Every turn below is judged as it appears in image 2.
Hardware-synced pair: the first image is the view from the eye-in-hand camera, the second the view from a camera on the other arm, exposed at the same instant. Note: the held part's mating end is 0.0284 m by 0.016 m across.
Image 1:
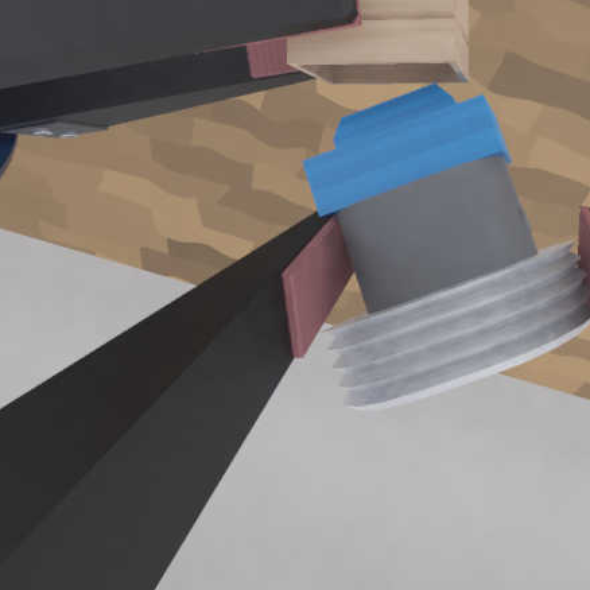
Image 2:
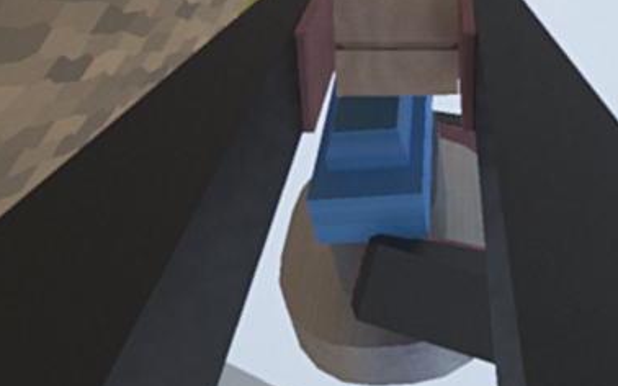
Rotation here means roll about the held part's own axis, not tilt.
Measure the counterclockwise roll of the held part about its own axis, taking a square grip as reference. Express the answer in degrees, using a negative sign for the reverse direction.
-7
